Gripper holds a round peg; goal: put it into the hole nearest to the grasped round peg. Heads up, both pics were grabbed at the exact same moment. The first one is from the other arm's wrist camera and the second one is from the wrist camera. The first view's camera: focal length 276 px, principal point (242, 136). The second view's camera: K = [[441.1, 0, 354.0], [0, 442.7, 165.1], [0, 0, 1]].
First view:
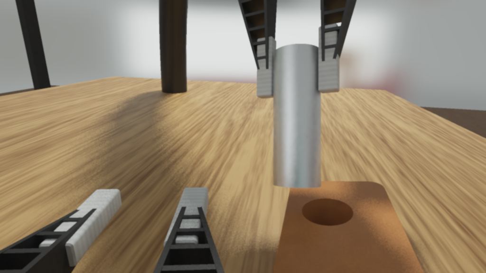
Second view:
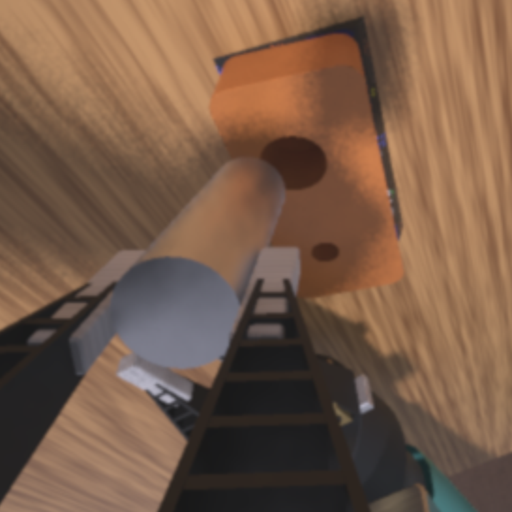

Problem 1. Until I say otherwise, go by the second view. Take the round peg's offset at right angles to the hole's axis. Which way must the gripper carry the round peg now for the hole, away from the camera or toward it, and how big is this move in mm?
Toward the camera, 4 mm.
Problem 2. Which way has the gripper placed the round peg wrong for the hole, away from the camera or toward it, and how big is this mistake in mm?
Away from the camera, 4 mm.
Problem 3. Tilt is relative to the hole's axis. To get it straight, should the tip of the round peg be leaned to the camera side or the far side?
Lean it 20° to the camera side.
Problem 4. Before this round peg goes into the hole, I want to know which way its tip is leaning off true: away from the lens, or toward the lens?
Away from the lens
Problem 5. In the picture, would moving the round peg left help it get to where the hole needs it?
No
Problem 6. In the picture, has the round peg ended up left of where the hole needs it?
Yes
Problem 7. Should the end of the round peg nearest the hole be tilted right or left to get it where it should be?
left
